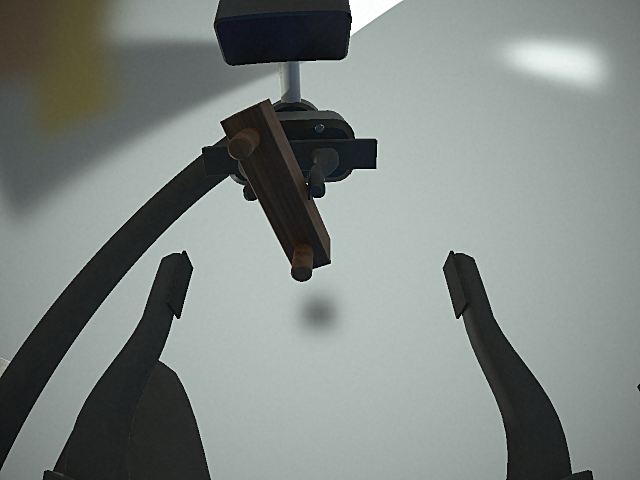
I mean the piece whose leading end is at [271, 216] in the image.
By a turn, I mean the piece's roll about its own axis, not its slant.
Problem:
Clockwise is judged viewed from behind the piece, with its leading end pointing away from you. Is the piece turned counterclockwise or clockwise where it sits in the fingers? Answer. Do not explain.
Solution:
Clockwise
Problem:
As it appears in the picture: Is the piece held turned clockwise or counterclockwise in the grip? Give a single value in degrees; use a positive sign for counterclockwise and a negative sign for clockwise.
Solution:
20
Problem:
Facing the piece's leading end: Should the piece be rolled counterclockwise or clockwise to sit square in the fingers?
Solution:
Clockwise
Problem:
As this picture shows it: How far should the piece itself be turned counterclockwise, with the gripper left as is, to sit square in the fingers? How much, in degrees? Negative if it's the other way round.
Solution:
-20
